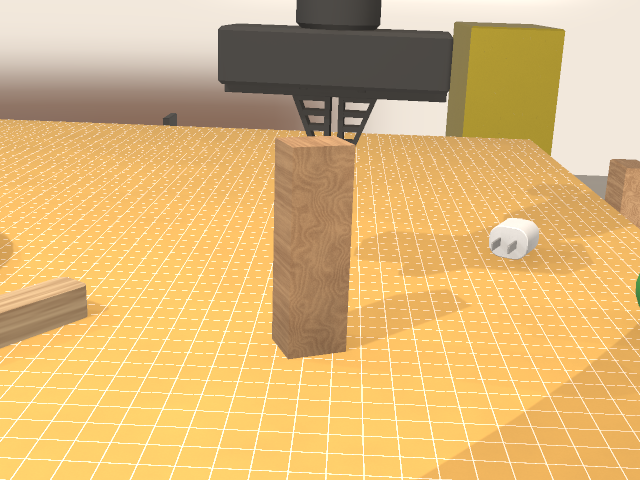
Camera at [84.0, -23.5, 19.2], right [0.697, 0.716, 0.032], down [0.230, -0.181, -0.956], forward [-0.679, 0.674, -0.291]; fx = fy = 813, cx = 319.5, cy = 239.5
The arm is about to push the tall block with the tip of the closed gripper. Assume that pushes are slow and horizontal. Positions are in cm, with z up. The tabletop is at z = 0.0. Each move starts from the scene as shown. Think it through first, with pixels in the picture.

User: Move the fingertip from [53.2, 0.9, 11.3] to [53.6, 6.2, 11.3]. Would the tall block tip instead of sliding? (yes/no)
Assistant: Center of mass: [311, 247]
Path: [233, 159] to [316, 149]
The push is 11.3 cm up, and the edge of the base is 2.0 cm past the center of mass.
Tipping takes table friction over about 0.2, and most tables have more.
Answer: yes

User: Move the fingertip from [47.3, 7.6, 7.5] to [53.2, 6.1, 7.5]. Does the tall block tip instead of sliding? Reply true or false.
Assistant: Center of mass: [311, 247]
Path: [259, 192] to [309, 216]
The push is 7.5 cm up, and the edge of the base is 1.5 cm past the center of mass.
Tipping takes table friction over about 0.2, and most tables have more.
Answer: true
